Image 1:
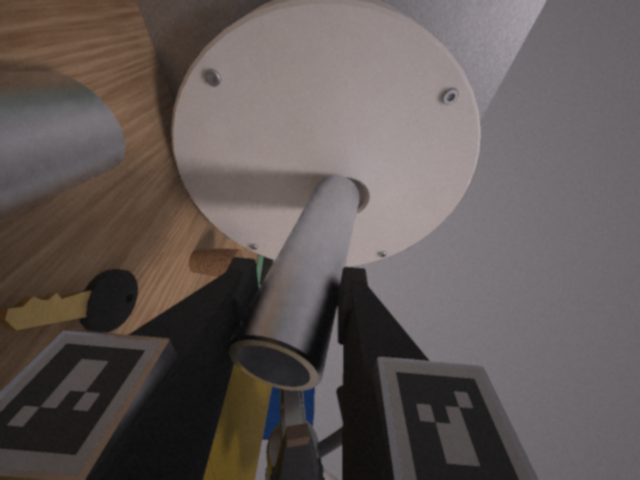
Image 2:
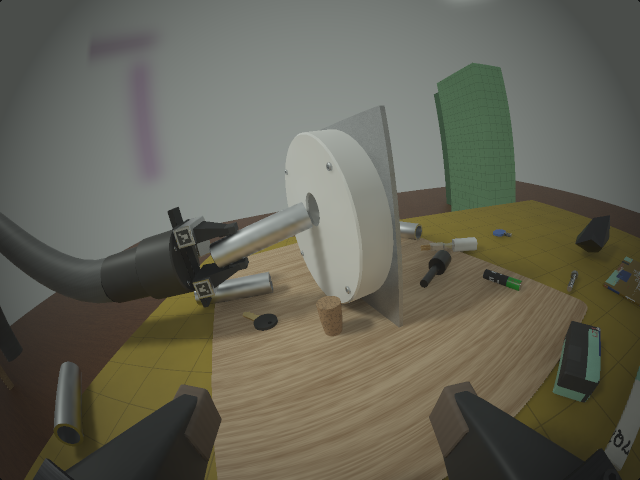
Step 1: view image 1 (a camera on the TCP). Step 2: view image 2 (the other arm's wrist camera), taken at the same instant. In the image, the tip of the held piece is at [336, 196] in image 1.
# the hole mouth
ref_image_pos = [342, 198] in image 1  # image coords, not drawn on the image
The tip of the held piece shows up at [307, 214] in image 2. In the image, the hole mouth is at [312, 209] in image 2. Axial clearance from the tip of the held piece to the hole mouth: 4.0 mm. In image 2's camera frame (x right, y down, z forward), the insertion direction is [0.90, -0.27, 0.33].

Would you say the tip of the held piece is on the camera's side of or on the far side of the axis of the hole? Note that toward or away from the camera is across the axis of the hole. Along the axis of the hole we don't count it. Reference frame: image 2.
far side
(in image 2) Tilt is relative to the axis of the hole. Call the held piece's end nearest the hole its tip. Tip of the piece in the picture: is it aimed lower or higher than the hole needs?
higher
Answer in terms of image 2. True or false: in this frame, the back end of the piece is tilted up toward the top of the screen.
False
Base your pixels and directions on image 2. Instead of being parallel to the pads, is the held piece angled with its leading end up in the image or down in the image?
up
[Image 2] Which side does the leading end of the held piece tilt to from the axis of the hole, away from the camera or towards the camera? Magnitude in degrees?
towards, 14.1 deg
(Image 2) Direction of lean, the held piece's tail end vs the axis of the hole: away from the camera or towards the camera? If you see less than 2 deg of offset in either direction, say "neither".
away
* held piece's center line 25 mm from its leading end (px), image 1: [327, 221]
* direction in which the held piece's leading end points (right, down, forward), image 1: [0.22, -0.57, 0.79]
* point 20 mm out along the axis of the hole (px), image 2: [291, 214]
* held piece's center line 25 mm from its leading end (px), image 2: [281, 225]
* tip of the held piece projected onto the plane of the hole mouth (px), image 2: [311, 213]
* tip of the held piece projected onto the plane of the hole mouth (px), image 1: [336, 192]
